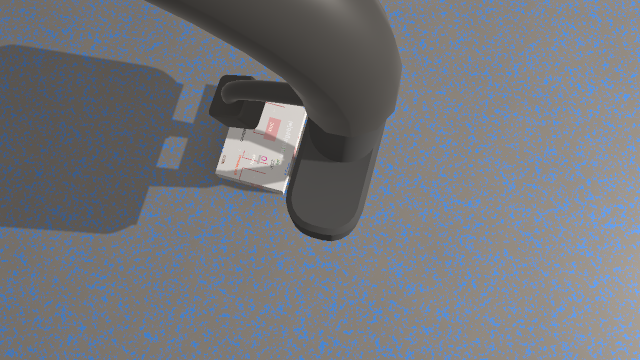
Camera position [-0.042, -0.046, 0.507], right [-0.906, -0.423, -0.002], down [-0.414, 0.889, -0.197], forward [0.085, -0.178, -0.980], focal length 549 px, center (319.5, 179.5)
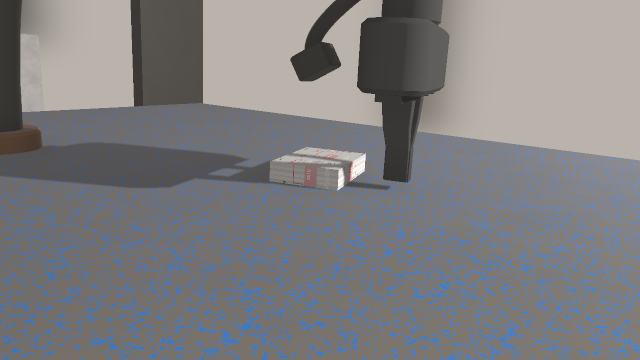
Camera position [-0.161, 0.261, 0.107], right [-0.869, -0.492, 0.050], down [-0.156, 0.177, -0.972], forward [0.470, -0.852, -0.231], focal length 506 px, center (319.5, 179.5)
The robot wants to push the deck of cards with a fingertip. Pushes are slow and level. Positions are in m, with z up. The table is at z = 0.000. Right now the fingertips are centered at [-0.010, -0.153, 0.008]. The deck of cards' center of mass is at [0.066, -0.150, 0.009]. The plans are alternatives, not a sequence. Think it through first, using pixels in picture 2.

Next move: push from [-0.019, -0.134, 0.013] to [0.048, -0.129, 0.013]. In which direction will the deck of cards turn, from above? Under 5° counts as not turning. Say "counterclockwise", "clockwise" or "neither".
Center of mass: [320, 166]
Path: [399, 179] to [327, 168]
Looking along the push, its line passes 0.022 m left of the center of mass.
Pushing on the left turns it clockwise.
Answer: clockwise

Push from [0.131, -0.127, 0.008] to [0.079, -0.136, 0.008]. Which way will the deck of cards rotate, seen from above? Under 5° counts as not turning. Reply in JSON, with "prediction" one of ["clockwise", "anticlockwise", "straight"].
Center of mass: [320, 166]
Path: [250, 161] to [301, 168]
Looking along the push, its line passes 0.012 m right of the center of mass.
Pushing on the right turns it counterclockwise.
Answer: {"prediction": "anticlockwise"}

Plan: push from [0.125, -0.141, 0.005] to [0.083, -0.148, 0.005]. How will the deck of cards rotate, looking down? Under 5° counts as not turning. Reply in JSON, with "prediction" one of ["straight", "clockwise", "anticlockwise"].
Center of mass: [320, 166]
Path: [264, 163] to [304, 168]
The line of the push goes through the center of mass.
That leaves almost no lever to turn it.
Answer: {"prediction": "straight"}

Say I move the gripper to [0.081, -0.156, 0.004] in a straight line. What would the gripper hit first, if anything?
Path of the gripper's tip: [396, 179] to [310, 168]
Height above the table: 0.008 m to 0.004 m
After 0.034 m, a finger hits the deck of cards at [349, 174].
Answer: The deck of cards

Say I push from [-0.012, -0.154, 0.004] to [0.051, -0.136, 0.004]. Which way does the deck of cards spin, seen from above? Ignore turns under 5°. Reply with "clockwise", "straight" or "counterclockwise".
Center of mass: [320, 166]
Path: [399, 183] to [327, 176]
Looking along the push, its line passes 0.018 m left of the center of mass.
Pushing on the left turns it clockwise.
Answer: clockwise

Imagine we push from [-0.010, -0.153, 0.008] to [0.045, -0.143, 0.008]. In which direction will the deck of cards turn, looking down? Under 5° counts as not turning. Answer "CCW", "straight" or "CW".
Center of mass: [320, 166]
Path: [396, 179] to [336, 171]
Looking along the push, its line passes 0.010 m left of the center of mass.
Pushing on the left turns it clockwise.
Answer: CW

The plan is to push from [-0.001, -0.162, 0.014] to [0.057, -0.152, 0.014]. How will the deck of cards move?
Center of mass: [320, 166]
Path: [392, 170] to [330, 162]
Looking along the push, its line passes 0.001 m right of the center of mass.
That leaves almost no lever to turn it.
Answer: It slides along with almost no turn.

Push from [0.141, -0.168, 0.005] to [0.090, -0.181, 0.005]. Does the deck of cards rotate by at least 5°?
Center of mass: [320, 166]
Path: [266, 157] to [315, 162]
Looking along the push, its line passes 0.036 m left of the center of mass.
Pushing on the left turns it clockwise.
Answer: Yes.
